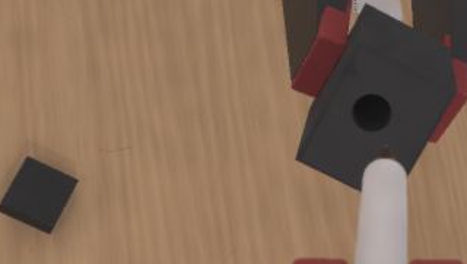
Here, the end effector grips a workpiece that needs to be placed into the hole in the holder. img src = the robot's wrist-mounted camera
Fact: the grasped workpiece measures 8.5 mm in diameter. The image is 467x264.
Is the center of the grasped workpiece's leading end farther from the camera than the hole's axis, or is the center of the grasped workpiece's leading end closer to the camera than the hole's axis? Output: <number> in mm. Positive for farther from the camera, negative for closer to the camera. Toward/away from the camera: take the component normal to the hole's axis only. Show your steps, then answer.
Leading end at (386,145), hole at (371,113)
Gap along the axis ≈ 27.0 mm
Pushed straight in, it lands at (388,106)
Its miss has a component of 8.3 px closer to the camera
Scale that way ≈ 3.99 px/mm
Offset = 8.3 / 3.99 = 2.1 mm
Answer: -2.1
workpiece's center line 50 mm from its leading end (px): (381,252)
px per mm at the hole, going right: 4.2
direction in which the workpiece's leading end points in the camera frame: [-0.01, -0.36, 0.93]
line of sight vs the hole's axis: 19 deg
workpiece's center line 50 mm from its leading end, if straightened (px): (381,252)
